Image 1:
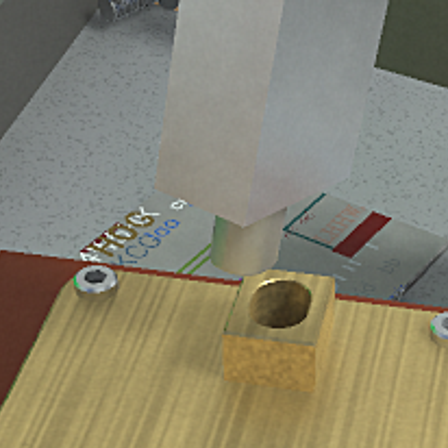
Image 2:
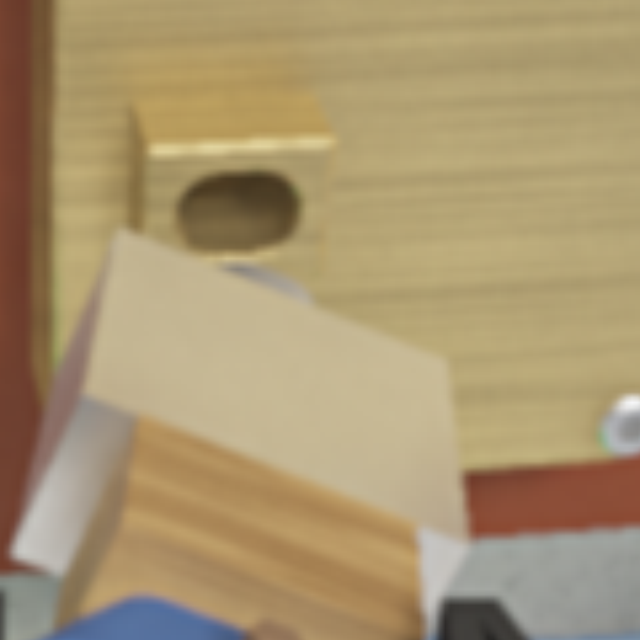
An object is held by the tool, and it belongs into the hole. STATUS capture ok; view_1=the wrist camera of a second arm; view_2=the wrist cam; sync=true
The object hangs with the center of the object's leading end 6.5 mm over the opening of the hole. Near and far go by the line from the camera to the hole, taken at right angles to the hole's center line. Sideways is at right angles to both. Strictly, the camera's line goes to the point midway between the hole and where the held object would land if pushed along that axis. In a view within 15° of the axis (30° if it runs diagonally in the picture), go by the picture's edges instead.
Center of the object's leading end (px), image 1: (242, 260)
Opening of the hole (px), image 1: (280, 303)
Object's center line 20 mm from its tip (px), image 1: (268, 116)
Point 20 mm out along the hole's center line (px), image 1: (280, 177)
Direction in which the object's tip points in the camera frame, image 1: [-0.20, 0.80, 0.57]
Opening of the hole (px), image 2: (238, 215)
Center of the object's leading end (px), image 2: (252, 308)
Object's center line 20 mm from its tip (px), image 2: (245, 417)
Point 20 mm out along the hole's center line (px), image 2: (289, 344)
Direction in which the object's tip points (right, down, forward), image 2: [0.11, -0.52, 0.85]
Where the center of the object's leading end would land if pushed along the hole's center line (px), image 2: (236, 268)
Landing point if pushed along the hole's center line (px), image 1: (243, 299)

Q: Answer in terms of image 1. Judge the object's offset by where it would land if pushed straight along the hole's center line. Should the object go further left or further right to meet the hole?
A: right

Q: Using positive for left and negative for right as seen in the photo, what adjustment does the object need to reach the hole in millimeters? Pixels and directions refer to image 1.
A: -5 mm

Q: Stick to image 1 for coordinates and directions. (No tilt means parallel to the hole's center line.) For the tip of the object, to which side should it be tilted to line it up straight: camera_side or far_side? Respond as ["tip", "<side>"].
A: ["tip", "far_side"]

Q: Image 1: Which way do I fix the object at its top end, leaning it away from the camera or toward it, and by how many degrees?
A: Toward the camera, 12°

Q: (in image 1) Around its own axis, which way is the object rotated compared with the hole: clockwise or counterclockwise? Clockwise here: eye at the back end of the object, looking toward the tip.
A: Clockwise

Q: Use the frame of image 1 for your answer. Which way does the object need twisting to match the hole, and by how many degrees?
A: Counterclockwise, 21°

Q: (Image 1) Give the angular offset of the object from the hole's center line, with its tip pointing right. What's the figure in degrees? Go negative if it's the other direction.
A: -10

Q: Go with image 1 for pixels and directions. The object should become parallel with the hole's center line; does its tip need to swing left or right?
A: Right

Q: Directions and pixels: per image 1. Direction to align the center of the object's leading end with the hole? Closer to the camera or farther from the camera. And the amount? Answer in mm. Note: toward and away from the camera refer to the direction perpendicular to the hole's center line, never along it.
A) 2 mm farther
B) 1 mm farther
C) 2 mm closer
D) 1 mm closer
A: D

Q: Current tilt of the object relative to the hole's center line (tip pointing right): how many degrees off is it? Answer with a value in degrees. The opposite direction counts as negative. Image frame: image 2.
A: 9

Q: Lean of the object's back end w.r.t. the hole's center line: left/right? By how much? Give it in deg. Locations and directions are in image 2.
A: 9° left
